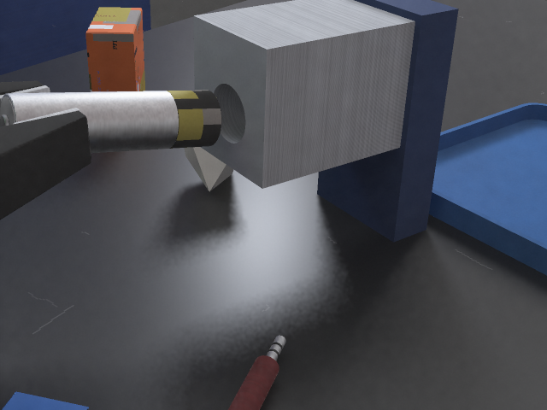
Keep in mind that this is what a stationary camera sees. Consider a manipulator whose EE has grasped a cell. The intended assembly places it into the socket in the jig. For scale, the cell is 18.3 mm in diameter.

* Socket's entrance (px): x=228, y=113
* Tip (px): x=208, y=118
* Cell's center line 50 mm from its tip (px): x=58, y=123
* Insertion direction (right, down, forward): [0.81, -0.26, 0.53]
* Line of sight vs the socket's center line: 59.2°
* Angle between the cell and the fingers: 11.7°
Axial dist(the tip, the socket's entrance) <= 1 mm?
No
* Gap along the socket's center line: 9 mm
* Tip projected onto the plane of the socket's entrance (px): x=232, y=112
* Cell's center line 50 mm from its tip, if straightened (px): x=64, y=151
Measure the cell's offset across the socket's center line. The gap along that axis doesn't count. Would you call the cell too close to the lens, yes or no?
Yes
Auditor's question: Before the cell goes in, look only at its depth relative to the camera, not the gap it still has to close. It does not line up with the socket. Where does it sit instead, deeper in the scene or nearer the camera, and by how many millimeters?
Nearer the camera, 2 mm
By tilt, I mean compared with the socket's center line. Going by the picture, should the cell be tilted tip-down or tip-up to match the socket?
tip-up
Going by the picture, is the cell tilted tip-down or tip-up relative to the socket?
tip-down
